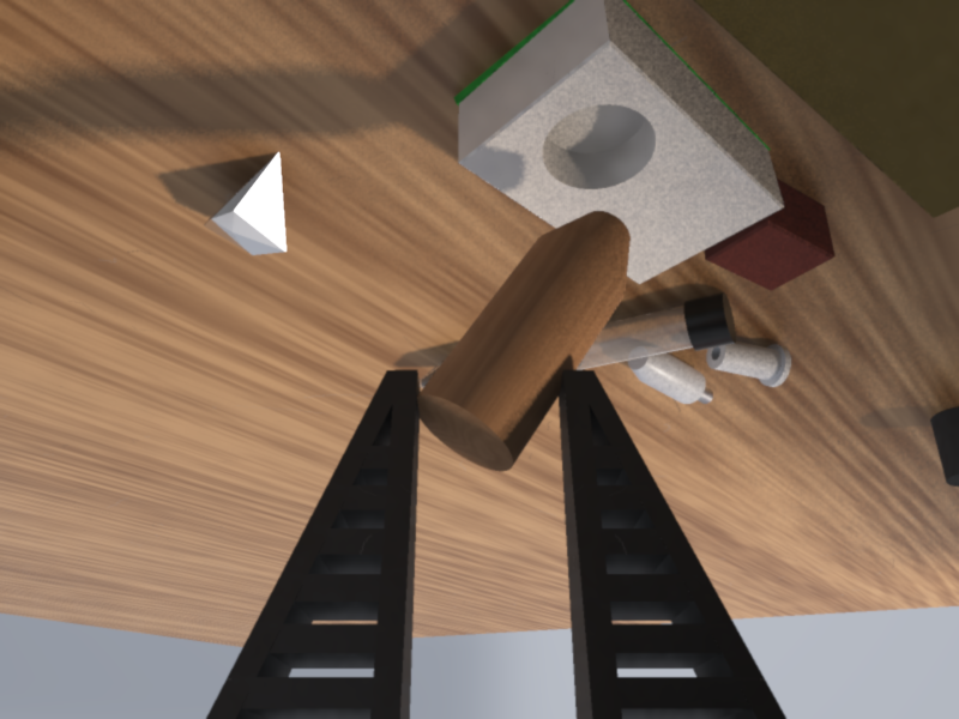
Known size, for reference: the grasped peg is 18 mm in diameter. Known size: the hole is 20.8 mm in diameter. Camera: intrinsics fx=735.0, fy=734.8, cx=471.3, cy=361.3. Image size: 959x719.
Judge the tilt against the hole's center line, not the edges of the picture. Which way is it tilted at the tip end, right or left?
right
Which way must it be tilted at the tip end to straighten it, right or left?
left
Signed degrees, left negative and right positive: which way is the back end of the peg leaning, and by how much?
-32°
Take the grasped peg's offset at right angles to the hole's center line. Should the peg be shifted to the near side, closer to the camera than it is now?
Yes
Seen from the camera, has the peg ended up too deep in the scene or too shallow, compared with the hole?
Too deep
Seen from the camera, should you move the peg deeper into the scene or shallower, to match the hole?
Shallower
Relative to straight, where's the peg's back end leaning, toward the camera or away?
It's leaning toward the camera.
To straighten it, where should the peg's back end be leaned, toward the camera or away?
It should be leaned away from the camera.
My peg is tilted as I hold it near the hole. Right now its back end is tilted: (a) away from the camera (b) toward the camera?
b
